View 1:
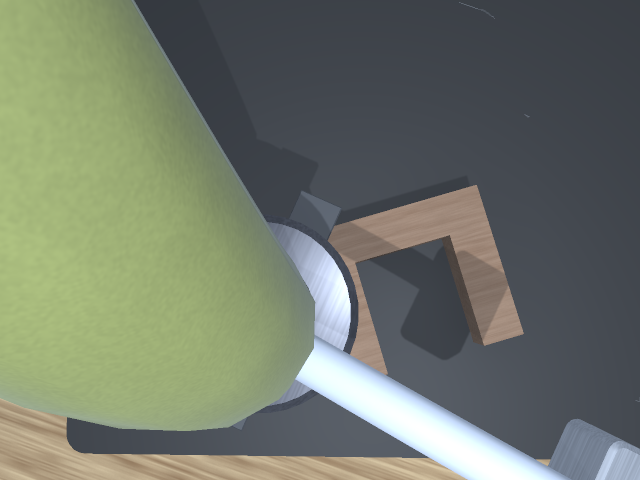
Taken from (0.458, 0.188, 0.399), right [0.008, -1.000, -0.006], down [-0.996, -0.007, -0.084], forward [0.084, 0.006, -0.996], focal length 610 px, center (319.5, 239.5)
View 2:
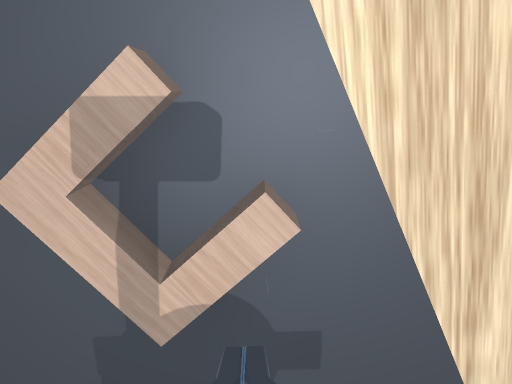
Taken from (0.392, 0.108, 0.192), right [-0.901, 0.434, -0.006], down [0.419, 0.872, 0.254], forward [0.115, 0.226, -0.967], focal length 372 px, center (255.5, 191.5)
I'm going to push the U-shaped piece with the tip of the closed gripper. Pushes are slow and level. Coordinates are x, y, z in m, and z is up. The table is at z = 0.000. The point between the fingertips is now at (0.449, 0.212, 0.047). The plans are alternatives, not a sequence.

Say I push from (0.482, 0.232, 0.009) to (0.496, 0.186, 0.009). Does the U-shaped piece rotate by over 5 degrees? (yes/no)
yes

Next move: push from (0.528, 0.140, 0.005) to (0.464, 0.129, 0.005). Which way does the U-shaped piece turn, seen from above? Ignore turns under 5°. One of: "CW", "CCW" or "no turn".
CW

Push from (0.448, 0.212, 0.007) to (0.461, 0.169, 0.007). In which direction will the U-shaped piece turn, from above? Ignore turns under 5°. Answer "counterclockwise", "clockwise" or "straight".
straight
